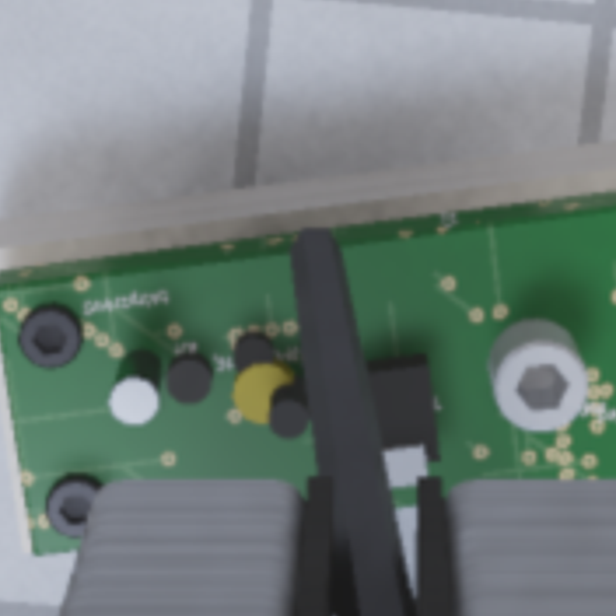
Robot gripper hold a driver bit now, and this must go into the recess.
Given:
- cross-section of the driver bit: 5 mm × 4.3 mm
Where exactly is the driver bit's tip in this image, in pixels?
[315, 249]

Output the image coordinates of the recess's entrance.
[542, 387]

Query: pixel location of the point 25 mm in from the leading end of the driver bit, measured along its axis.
[330, 342]

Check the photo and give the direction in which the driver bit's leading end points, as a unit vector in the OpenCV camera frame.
[-0.08, -0.18, 0.98]

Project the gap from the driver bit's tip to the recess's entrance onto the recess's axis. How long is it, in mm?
4.1 mm

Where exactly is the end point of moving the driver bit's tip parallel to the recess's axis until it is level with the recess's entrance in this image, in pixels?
[314, 236]

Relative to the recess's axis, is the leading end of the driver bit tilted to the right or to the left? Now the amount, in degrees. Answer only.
2.0° left

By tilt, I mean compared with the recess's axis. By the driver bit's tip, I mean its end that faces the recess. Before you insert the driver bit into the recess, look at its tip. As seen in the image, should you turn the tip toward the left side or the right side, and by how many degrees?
The right side, 2.0 degrees

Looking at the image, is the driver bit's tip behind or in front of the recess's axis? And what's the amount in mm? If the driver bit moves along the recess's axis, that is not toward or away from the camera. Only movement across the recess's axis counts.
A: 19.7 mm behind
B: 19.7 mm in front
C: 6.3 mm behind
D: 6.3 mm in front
B

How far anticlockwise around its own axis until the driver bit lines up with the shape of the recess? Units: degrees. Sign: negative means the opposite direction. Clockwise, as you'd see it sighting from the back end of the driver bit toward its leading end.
6.9

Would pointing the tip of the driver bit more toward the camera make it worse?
Yes

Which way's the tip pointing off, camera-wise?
Toward the camera.
